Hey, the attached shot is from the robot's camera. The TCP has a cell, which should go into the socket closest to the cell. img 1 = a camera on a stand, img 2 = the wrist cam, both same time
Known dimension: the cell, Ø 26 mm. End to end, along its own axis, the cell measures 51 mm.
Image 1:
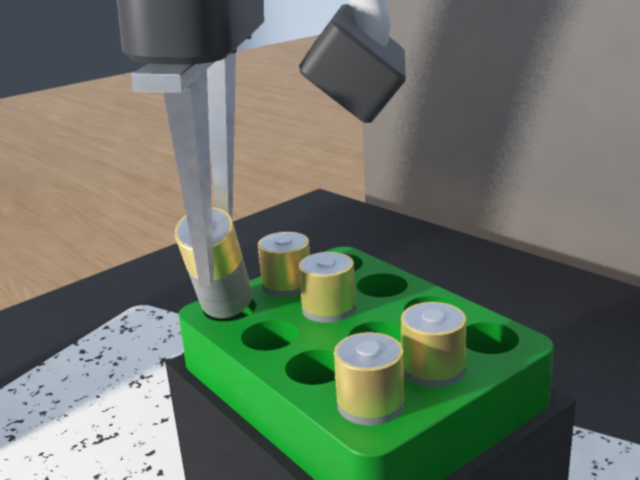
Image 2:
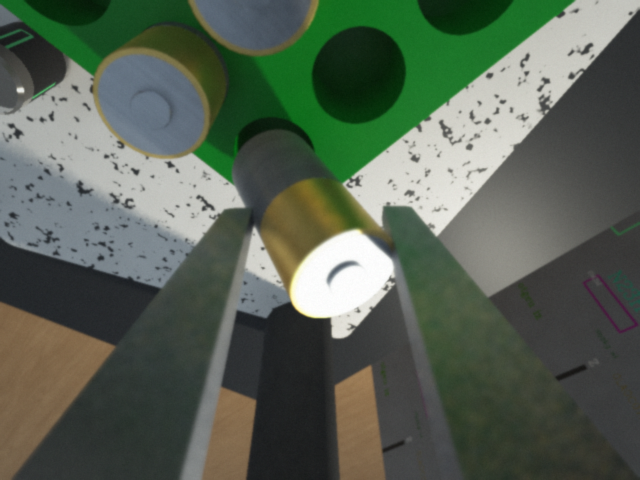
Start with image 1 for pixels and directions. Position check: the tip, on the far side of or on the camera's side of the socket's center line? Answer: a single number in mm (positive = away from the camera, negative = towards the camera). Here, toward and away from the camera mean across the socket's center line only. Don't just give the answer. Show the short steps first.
Image 1: tip at (226, 297), socket at (229, 307)
Image 2: tip at (273, 168), socket at (274, 156)
Let g be the gap along the axis, d the offset away from image 1's camera, and s the offset to the right in image 1
s ≈ -0.9 mm
In image 1 it looks 5.5 mm out along the axis: 0.88 g + 0.48 d = 5.5
In image 2 it looks 0.2 mm across the axis (right is positive): -0.88 d - 0.47 s = 0.2
Solving: g = 6.1 mm, d = 0.3 mm
Answer: 0.3

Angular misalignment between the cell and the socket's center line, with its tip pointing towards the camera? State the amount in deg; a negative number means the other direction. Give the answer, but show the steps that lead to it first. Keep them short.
If it were straight, the cell would be seen about 62° from end-on
It's seen about 40° from end-on
Its rear end leans 62 - 40 = 22° towards the camera, so its tip points away from the camera
Answer: -22

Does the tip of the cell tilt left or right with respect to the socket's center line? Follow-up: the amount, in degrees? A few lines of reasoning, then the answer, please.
Tip at (226, 297)
20 mm back along its center line: (217, 270)
If it were straight, that would be at (221, 260)
The difference has a component of 5.2 px left
At about 2.12 px/mm, that's 5.2 / 2.12 = 2.5 mm
Its rear end leans asin(2.5 / 20) = 7° that way, so its tip points right
Answer: Right, 7°
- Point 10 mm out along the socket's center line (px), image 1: (227, 290)
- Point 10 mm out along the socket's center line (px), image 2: (271, 172)
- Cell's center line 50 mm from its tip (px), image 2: (345, 277)
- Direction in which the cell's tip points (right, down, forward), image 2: [-0.40, -0.61, 0.69]
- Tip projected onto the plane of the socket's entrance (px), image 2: (274, 159)
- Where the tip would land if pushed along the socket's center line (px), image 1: (227, 307)

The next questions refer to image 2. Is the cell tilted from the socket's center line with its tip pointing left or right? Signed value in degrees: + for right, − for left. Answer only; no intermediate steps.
-23

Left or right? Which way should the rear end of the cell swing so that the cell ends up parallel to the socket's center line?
Left
